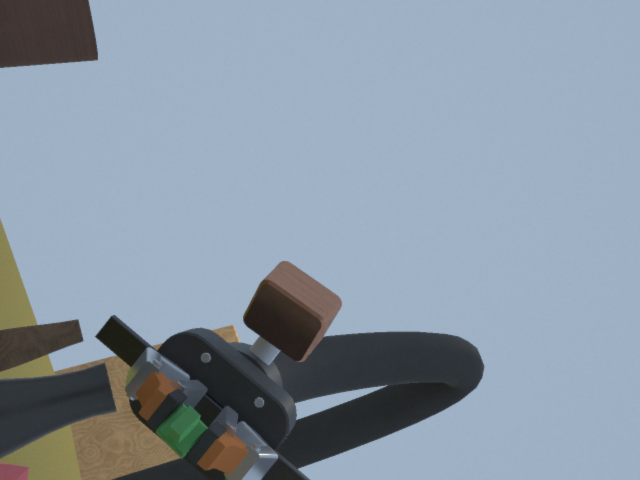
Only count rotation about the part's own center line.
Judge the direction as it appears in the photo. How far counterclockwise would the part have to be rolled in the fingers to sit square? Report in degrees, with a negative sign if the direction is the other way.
4.2
